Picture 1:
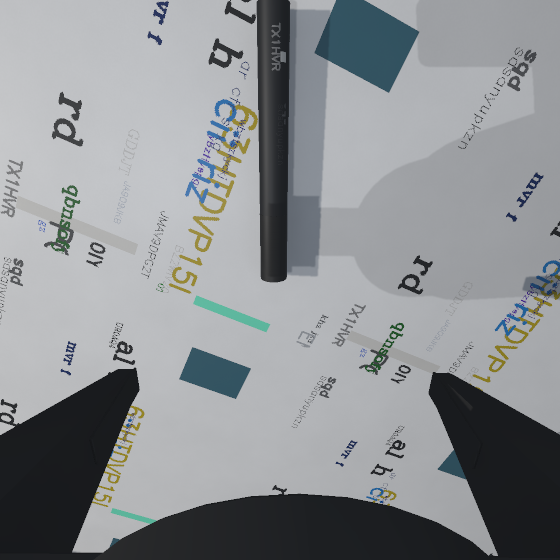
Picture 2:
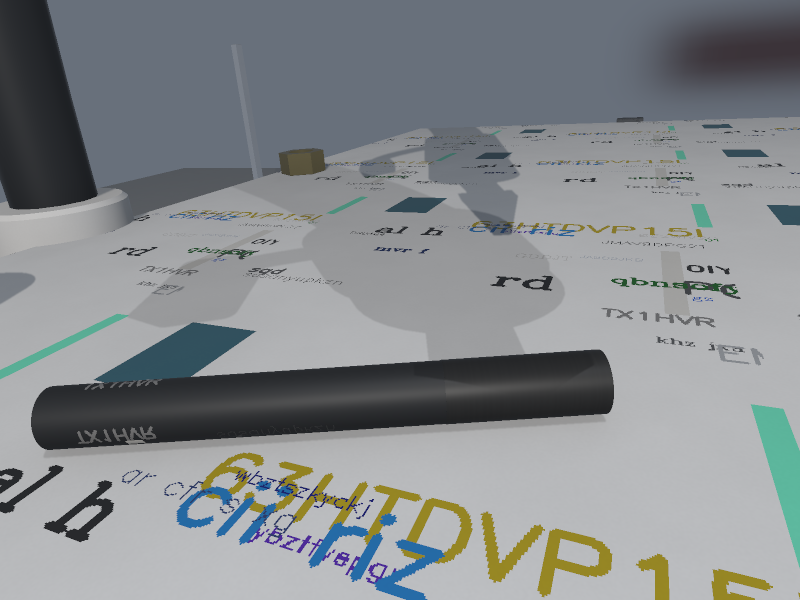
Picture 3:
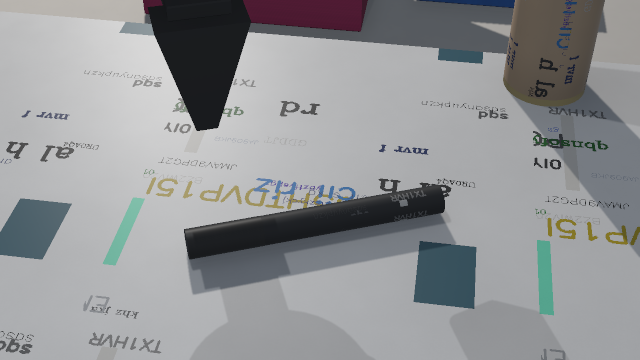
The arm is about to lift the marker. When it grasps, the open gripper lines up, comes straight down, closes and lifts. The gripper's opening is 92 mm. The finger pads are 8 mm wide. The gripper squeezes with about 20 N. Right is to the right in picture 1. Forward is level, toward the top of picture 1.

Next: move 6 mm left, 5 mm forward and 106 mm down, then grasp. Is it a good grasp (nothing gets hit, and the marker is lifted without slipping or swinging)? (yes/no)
no

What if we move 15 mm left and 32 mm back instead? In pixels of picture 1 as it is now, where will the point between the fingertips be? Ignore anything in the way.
(240, 456)

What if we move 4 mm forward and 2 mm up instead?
(285, 372)

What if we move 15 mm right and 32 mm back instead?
(327, 456)

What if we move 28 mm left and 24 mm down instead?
(209, 340)
